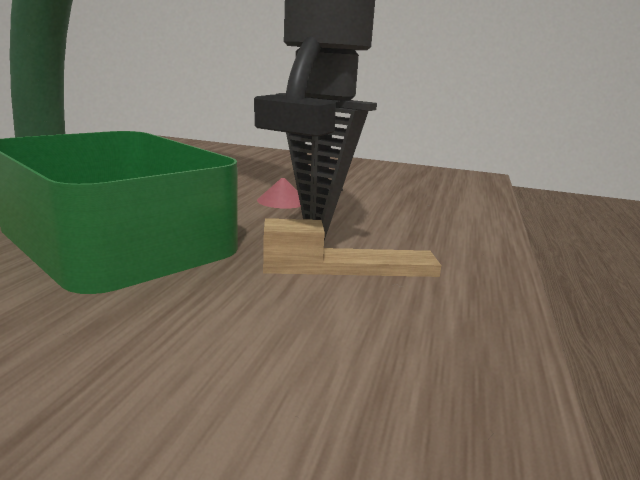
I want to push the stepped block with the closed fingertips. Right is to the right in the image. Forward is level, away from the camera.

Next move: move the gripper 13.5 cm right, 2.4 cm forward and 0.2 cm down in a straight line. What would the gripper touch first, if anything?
Nothing
